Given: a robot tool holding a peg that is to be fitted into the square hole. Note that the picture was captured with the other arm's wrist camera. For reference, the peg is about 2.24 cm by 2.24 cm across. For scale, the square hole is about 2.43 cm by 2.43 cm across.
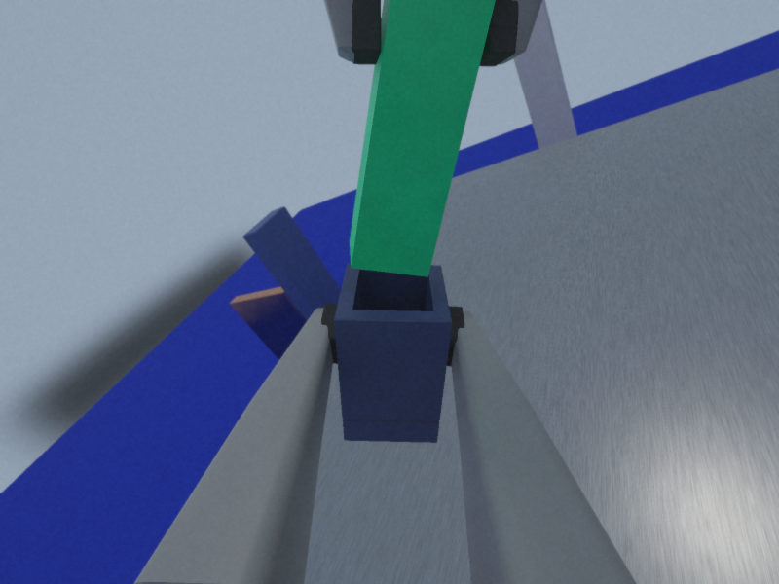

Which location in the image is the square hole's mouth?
(393, 288)
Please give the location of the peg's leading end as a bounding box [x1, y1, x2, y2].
[349, 241, 428, 277]
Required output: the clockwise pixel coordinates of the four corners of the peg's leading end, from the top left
(349, 241), (414, 250), (428, 277), (351, 267)
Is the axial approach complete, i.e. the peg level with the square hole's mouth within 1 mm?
no
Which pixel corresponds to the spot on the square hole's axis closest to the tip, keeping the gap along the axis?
(394, 258)
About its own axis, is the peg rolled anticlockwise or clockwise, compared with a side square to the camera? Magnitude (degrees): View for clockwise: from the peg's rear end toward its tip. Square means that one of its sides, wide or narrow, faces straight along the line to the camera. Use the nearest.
anticlockwise, 9.7°
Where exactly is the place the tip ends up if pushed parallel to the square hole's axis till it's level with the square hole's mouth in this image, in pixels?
(385, 288)
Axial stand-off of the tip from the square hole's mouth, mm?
11.3 mm
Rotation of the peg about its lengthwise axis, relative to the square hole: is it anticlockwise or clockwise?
anticlockwise
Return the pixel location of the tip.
(386, 258)
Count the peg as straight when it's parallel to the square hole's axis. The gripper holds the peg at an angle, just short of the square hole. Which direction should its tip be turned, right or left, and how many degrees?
Right, 9.6 degrees
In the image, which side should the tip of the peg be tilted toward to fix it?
Right
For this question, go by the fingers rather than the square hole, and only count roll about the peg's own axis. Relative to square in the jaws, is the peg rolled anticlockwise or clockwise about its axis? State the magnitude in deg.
anticlockwise, 0.6°
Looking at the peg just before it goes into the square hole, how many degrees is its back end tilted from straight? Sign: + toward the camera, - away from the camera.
-7.6°
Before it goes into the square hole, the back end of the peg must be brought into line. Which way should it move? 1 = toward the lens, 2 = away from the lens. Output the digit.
1
